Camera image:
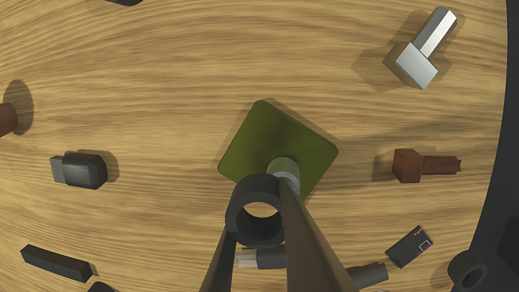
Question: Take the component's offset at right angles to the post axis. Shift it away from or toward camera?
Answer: Toward

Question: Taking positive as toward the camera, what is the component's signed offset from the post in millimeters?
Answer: -5 mm

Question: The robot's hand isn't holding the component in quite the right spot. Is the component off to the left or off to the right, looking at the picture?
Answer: It's off to the left.
